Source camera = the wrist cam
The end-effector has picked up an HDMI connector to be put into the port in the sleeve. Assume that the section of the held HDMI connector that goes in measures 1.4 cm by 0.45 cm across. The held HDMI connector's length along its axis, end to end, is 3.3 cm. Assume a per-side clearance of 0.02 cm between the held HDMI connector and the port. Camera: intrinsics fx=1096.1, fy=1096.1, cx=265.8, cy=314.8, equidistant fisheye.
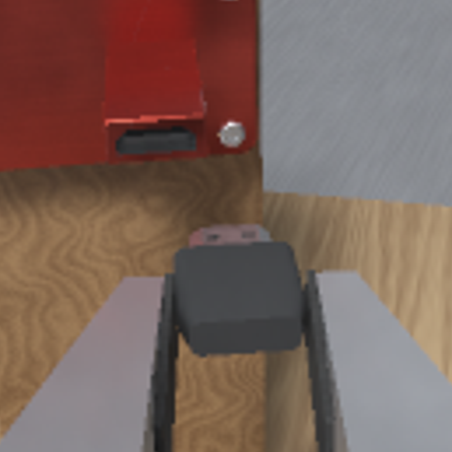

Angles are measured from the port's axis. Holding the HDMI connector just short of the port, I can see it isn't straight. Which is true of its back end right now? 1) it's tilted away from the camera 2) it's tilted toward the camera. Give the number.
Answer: 2

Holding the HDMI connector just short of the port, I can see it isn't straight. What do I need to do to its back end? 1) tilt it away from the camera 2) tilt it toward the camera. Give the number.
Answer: 1

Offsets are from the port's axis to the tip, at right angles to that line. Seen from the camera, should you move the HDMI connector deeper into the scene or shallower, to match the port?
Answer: Shallower

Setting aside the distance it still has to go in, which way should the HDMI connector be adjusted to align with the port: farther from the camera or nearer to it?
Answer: Nearer

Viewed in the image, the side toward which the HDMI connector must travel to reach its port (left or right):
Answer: Left

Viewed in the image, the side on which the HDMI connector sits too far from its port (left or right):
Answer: Right

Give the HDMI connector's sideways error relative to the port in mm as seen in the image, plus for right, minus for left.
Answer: +10.6 mm
